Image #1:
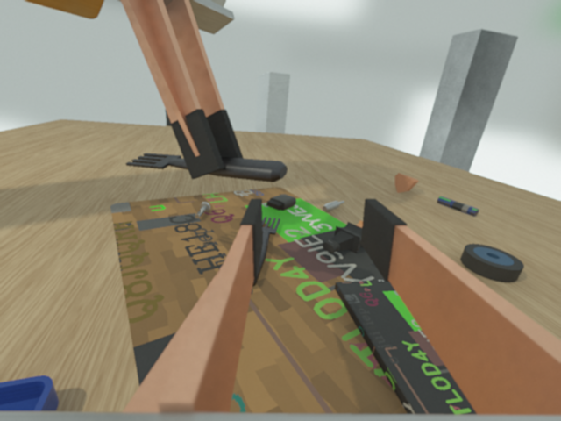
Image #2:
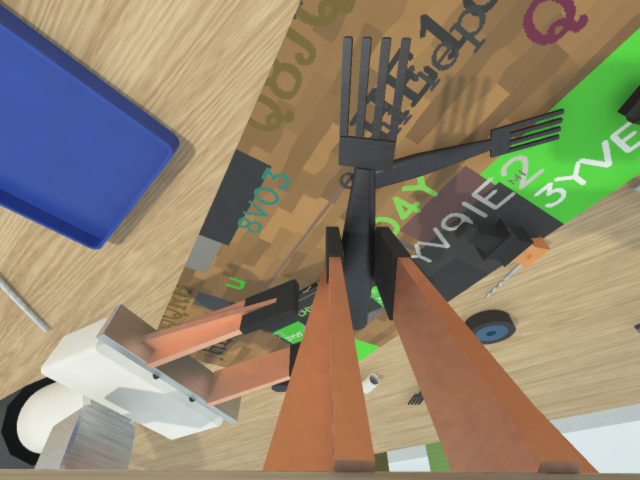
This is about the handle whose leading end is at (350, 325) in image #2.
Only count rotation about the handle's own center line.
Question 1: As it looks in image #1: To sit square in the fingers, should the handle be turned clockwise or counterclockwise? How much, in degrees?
Clockwise, 16 degrees
